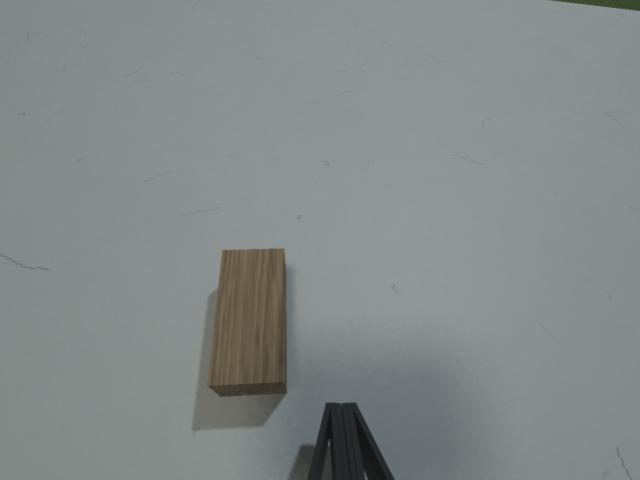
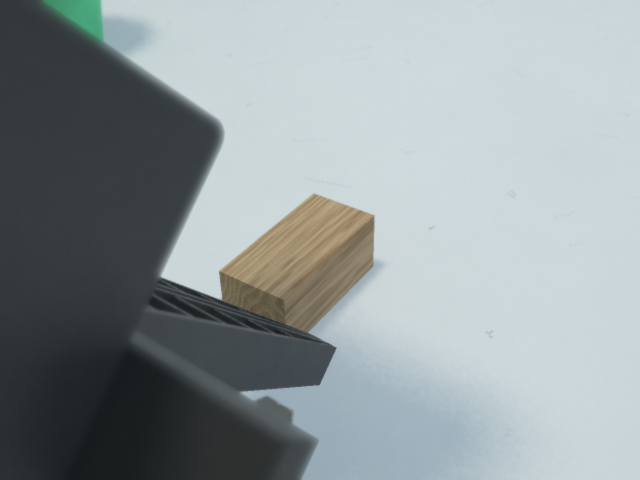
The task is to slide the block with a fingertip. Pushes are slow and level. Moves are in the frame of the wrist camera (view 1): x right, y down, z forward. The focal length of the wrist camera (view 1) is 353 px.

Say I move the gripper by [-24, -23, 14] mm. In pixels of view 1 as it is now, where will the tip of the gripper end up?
[266, 327]

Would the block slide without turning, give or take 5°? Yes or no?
No
